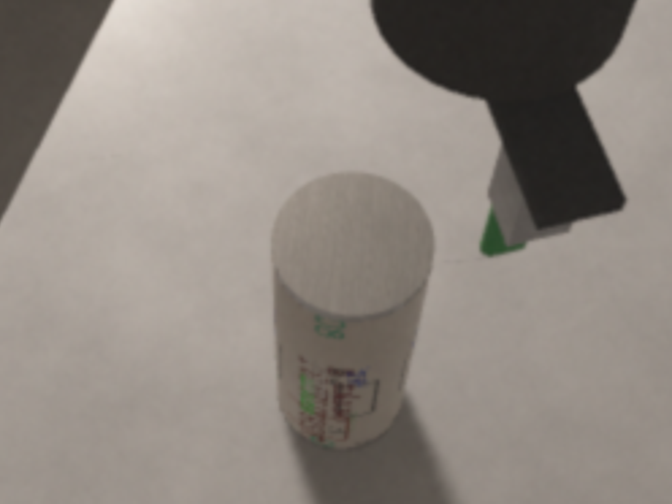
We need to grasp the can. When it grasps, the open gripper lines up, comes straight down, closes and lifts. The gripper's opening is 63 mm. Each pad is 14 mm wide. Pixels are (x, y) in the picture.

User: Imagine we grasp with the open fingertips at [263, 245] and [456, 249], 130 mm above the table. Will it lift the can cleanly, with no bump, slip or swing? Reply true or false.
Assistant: true
